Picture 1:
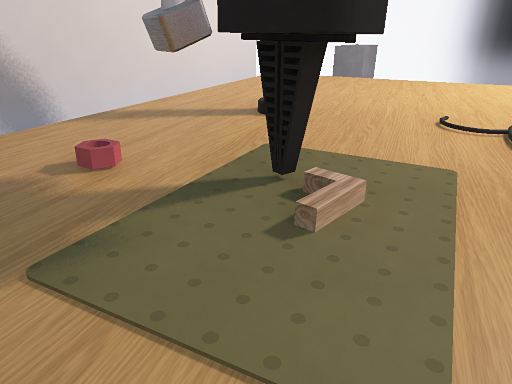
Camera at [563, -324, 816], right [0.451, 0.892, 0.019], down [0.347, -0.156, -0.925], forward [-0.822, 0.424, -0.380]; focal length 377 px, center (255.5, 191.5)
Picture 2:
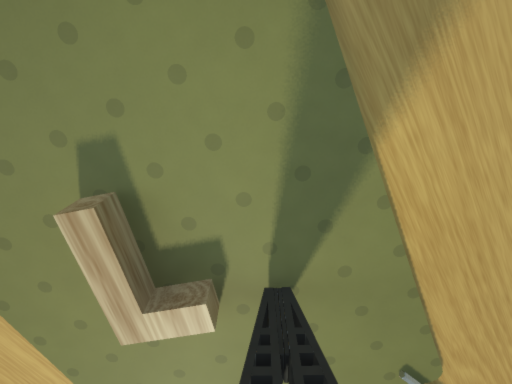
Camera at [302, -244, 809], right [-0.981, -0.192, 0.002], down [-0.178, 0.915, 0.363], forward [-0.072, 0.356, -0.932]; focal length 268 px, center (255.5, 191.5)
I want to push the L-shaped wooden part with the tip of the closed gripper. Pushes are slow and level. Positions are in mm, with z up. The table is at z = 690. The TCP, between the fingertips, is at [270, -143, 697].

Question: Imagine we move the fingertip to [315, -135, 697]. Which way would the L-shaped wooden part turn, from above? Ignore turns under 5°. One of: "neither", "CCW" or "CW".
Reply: CW

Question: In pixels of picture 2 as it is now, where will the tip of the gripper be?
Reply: [191, 299]
